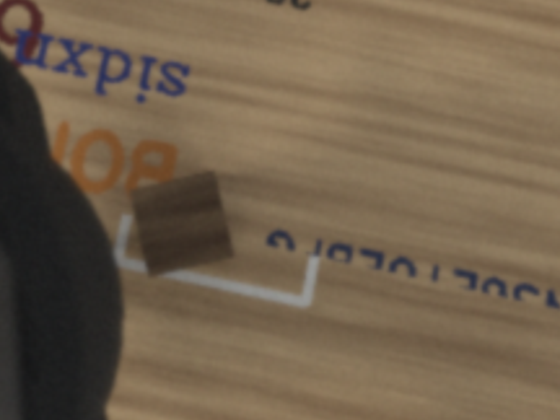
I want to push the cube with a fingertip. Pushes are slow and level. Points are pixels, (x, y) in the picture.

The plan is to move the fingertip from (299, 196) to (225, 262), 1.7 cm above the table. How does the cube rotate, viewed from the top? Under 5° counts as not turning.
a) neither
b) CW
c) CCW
b
